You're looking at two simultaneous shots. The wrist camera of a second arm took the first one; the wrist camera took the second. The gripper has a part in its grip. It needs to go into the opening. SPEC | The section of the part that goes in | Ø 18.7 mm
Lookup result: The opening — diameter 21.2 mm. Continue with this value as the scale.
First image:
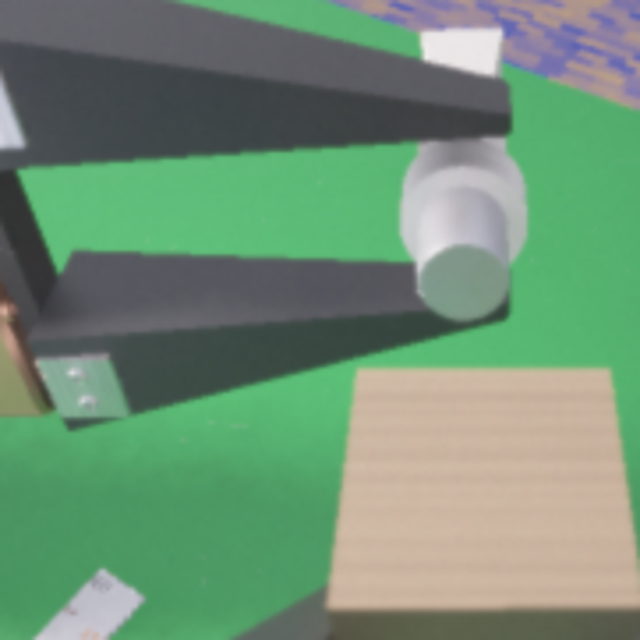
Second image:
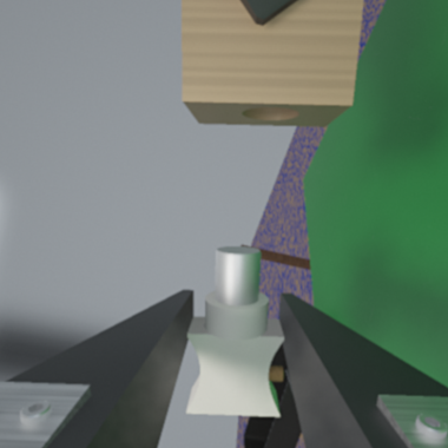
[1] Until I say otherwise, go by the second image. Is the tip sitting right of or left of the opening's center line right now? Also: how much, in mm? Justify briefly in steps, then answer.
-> Tip at (238, 249), opening at (270, 114)
Gap along the axis ≈ 51.5 mm
Pushed straight in, it lands at (242, 113)
Its miss has a component of 27.5 px left
Scale that way ≈ 2.69 px/mm
Offset = 27.5 / 2.69 = 10.2 mm
=> Left, 10.2 mm
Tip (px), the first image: (463, 283)
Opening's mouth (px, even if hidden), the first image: (462, 506)
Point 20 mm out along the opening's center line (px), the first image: (463, 427)
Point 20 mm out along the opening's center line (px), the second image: (267, 170)
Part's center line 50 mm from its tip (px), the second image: (234, 359)
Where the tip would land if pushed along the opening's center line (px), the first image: (461, 464)
